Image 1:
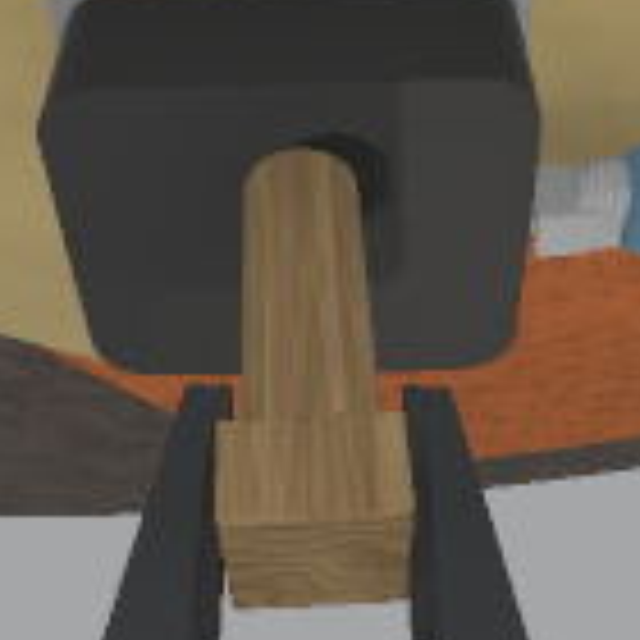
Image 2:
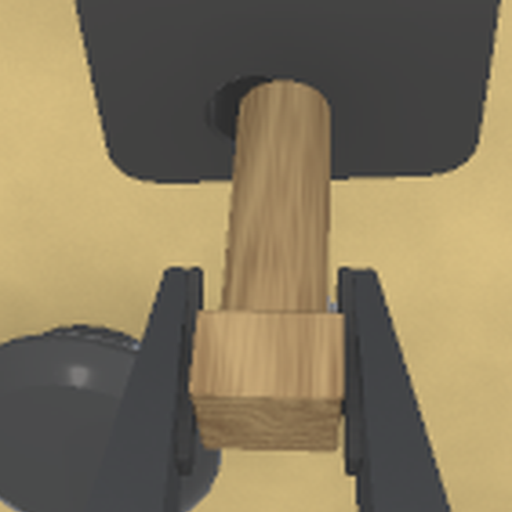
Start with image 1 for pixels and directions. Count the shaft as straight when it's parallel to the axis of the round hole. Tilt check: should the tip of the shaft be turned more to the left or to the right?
right
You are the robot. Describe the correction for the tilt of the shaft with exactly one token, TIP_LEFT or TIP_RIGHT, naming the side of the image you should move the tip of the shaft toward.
TIP_RIGHT
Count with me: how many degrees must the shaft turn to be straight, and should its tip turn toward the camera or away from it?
3 degrees, toward the camera.
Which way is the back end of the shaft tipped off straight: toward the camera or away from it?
The back end is tipped toward the camera.
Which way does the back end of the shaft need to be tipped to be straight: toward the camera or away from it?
The back end needs to be tipped away from the camera.
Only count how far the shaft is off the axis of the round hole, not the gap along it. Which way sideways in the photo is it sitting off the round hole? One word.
left
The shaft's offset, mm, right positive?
-4.9 mm
